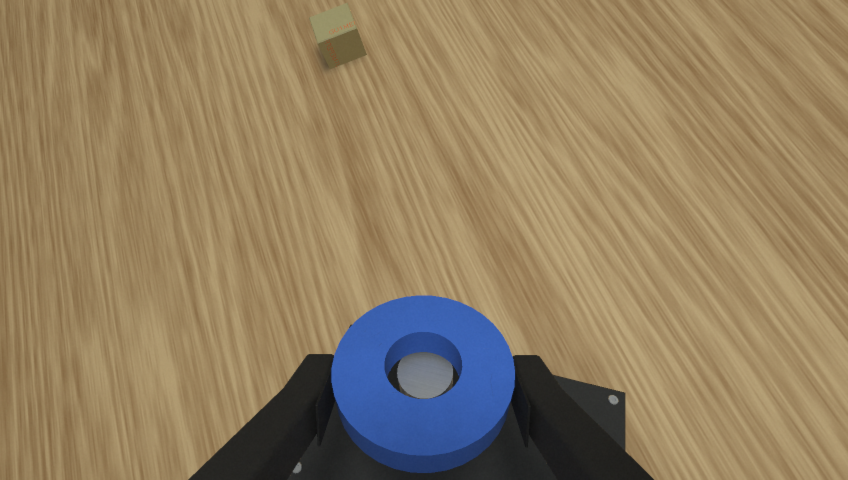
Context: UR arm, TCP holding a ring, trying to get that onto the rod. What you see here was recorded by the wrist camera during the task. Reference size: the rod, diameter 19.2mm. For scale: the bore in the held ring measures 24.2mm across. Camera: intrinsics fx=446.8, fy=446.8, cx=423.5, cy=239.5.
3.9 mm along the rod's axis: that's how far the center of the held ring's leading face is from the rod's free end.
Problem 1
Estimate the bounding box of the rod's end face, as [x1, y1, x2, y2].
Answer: [397, 346, 452, 398]
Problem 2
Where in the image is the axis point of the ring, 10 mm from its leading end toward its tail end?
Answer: [423, 365]
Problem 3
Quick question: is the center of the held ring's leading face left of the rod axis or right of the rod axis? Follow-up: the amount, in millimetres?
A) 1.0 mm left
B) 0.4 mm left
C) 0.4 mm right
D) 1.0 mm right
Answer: A
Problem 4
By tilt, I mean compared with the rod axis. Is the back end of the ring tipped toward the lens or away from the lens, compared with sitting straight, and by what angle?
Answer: Away from the lens, 7°
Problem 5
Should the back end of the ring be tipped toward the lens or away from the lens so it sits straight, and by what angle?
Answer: Toward the lens, 7°
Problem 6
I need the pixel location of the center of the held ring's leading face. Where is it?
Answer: [423, 383]
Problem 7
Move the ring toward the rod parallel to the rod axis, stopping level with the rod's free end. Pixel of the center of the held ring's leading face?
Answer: [423, 388]
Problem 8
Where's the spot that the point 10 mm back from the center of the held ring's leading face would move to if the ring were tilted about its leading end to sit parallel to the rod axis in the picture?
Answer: [421, 369]
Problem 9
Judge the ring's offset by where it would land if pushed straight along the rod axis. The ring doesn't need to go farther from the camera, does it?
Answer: Yes, it does.
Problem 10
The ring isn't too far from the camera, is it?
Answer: No, it isn't.
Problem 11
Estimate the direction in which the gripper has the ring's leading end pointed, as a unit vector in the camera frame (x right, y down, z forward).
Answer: [0.00, 0.76, 0.65]
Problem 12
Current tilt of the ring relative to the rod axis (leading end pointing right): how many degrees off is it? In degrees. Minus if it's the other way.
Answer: -3
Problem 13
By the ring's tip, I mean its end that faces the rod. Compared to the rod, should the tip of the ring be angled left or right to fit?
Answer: Right.
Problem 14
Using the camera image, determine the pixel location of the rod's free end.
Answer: [425, 371]
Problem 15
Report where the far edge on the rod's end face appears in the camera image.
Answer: [422, 346]
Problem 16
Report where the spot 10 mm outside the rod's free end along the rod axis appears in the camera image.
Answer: [423, 357]
